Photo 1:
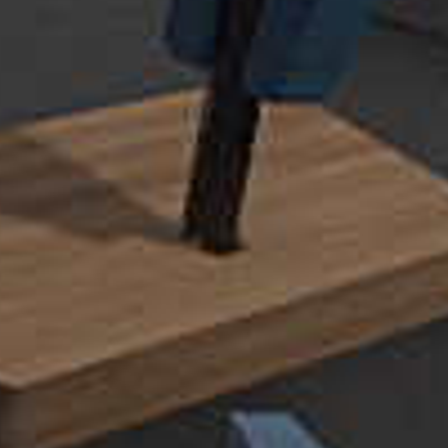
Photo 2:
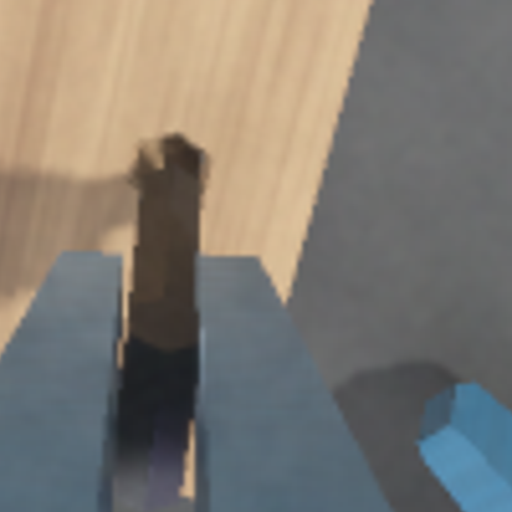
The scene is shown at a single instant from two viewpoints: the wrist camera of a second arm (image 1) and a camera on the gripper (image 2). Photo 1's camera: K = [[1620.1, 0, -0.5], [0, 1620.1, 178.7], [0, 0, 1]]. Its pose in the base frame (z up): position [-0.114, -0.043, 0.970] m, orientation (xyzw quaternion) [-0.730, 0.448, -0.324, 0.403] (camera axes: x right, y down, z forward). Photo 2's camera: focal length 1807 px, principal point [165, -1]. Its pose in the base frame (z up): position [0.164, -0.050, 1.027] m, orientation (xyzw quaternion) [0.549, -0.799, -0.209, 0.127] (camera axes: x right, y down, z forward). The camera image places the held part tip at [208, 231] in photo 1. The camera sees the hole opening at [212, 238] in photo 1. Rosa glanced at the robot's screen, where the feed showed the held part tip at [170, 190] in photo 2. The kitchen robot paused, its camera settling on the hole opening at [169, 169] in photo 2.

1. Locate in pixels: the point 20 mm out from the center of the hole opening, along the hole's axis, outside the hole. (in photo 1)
[240, 98]
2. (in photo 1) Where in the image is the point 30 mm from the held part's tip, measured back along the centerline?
[248, 12]
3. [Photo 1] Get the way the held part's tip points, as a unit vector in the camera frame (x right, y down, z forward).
[-0.10, 0.89, 0.45]
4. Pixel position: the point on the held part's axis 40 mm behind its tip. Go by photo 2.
[149, 455]
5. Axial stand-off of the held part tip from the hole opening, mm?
2 mm
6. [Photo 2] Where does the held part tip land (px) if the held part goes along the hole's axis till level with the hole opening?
[171, 181]
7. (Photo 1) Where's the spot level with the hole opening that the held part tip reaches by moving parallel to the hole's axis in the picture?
[206, 242]
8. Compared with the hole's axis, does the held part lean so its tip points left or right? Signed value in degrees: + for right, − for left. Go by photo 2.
1
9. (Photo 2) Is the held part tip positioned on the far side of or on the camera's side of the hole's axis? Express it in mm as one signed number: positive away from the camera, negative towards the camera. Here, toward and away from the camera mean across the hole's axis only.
2
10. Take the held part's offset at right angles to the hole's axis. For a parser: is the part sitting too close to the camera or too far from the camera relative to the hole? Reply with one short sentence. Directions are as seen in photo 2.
It is too far from the camera.
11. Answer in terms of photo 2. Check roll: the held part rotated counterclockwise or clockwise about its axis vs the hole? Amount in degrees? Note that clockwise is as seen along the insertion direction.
Counterclockwise, 4°
